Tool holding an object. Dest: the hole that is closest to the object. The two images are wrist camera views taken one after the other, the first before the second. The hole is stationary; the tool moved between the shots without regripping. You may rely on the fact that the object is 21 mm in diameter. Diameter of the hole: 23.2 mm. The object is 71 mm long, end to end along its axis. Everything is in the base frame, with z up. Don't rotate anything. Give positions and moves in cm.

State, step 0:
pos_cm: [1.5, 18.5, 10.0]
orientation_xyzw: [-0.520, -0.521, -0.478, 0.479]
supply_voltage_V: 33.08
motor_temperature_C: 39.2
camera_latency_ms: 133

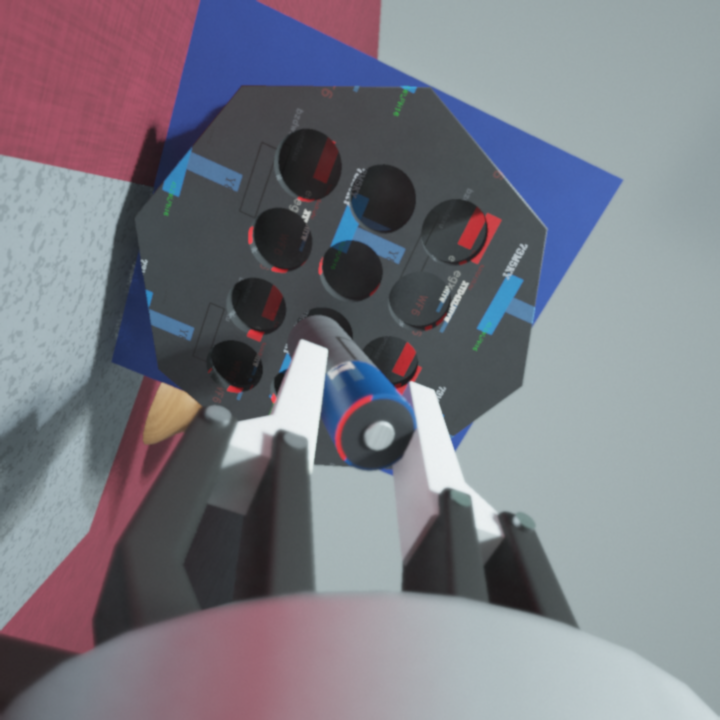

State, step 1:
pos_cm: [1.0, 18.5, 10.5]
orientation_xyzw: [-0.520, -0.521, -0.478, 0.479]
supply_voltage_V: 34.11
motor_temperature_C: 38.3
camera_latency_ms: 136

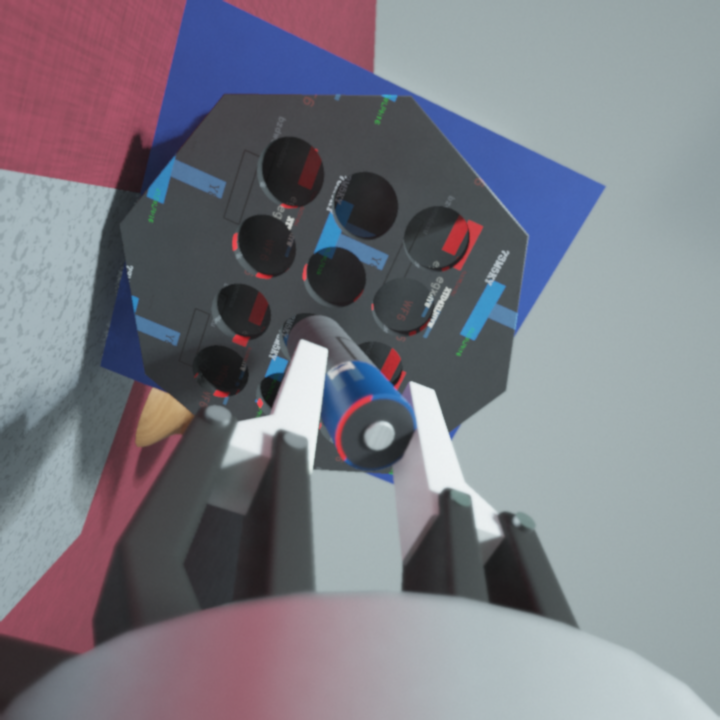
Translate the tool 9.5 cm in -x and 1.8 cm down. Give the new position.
[-8.5, 18.5, 8.7]
